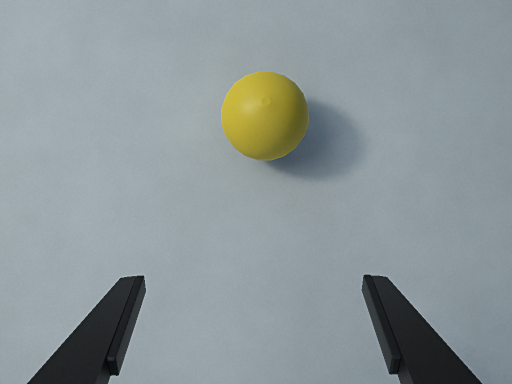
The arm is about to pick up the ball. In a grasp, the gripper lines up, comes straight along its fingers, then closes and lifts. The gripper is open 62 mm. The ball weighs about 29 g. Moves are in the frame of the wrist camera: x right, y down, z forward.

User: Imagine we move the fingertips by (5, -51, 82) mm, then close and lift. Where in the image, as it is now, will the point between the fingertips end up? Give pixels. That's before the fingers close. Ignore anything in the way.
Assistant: (266, 138)

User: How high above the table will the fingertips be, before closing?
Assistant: 48 mm

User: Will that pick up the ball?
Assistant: No.
